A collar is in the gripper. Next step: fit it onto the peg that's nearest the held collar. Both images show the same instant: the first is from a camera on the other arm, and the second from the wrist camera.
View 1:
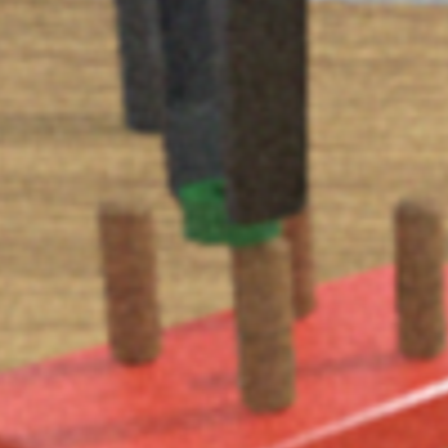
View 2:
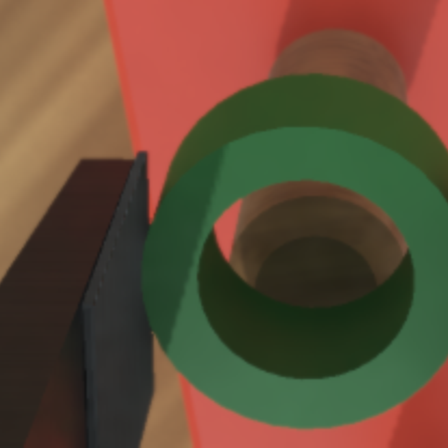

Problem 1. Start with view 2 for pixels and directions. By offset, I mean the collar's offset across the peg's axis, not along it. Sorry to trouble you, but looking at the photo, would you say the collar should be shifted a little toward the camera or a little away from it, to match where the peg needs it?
away

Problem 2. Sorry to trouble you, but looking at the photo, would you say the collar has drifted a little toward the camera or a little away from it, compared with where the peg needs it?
toward

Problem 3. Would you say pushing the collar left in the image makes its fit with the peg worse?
Yes

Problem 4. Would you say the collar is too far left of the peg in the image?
Yes
